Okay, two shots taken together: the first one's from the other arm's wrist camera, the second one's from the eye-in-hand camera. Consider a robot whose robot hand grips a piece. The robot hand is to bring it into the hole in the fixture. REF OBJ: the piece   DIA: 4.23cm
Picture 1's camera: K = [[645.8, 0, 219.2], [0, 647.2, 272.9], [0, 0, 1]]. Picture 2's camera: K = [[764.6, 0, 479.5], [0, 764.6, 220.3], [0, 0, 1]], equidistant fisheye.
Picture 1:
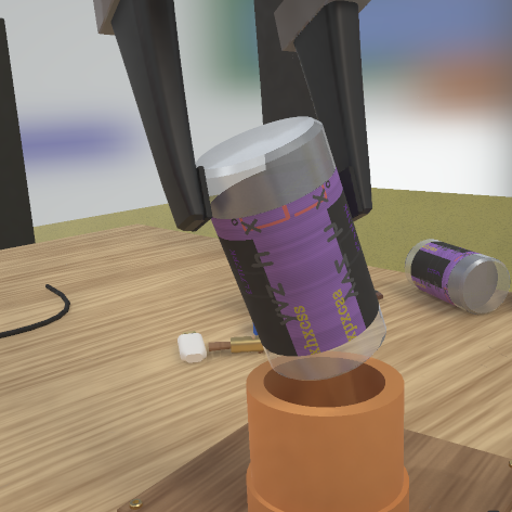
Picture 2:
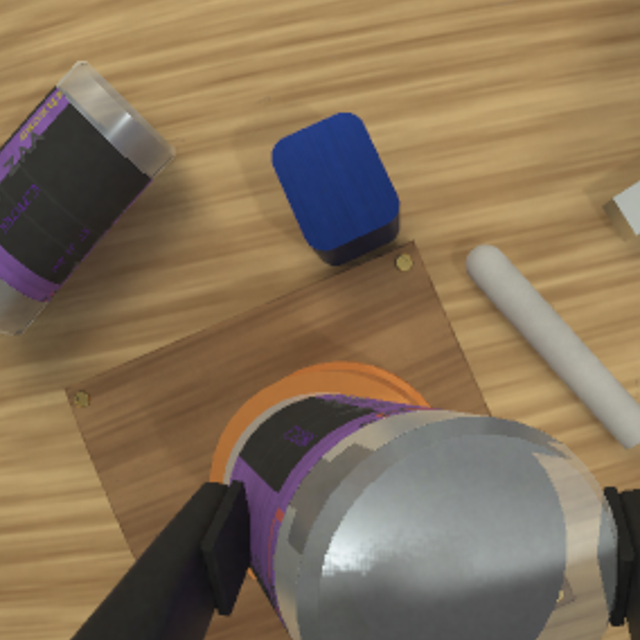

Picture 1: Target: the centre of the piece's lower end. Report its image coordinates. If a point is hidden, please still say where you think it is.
(327, 346)
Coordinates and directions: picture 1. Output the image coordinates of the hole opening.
(323, 379)
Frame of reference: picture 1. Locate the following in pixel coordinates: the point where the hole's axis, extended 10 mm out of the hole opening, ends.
(322, 353)
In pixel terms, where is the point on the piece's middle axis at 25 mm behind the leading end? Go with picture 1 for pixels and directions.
(305, 285)
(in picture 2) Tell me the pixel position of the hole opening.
(329, 493)
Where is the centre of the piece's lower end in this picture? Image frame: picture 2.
(322, 491)
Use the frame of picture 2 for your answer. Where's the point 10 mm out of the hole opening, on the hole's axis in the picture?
(325, 501)
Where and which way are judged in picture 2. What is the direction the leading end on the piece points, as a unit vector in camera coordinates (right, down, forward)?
[-0.42, 0.17, 0.89]
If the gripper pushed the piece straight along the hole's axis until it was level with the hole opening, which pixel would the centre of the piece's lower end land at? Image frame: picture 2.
(328, 481)
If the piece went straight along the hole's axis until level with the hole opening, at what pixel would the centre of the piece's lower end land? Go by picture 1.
(328, 382)
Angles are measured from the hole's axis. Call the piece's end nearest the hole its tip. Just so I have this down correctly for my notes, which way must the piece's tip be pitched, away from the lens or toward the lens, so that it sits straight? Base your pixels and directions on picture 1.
Toward
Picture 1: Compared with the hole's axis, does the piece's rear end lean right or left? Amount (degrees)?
16 degrees left
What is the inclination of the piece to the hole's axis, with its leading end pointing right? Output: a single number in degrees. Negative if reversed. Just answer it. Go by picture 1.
16
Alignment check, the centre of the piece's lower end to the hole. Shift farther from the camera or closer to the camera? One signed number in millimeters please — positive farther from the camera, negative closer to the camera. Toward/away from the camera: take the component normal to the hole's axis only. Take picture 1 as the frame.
2.1
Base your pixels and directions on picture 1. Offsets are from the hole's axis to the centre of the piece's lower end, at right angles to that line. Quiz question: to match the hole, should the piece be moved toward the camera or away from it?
Away from it
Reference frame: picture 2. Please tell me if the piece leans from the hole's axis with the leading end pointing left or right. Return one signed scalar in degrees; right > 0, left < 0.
-19
